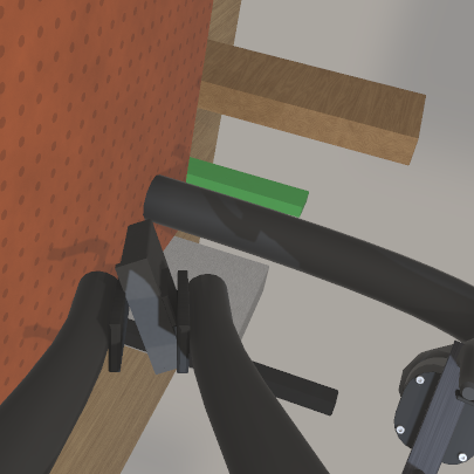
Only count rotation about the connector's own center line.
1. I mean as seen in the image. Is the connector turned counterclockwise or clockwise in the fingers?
counterclockwise

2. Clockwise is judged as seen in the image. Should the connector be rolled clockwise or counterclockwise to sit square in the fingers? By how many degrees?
clockwise, 20°

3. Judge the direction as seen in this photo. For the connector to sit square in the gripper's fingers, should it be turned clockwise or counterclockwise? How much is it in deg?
clockwise, 20°
